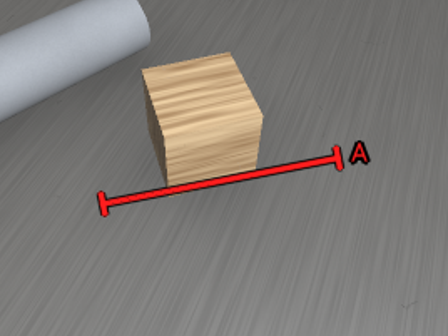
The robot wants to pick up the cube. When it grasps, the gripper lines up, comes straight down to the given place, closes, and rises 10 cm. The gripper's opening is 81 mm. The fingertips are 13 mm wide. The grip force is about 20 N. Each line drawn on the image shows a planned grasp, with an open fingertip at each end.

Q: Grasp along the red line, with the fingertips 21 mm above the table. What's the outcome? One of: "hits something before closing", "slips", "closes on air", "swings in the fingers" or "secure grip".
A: closes on air
